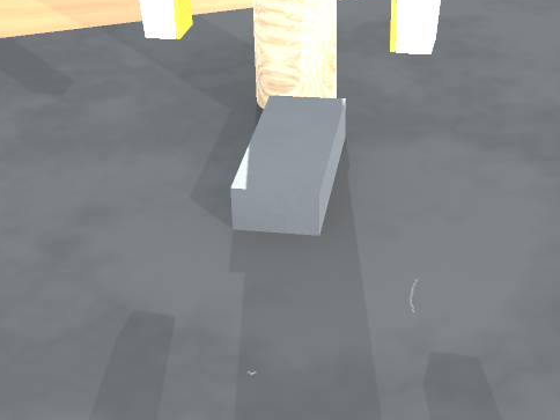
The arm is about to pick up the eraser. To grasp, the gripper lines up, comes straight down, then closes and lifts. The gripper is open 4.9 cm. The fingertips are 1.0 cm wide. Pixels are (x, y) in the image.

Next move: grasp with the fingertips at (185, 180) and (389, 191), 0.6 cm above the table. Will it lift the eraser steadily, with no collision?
Yes
